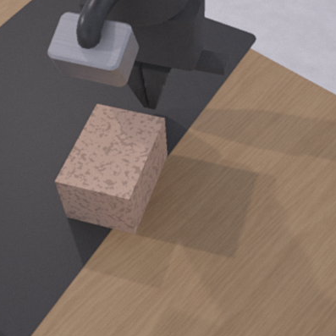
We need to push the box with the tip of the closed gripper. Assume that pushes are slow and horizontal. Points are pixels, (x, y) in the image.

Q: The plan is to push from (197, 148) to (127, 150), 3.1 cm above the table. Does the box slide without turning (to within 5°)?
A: No.
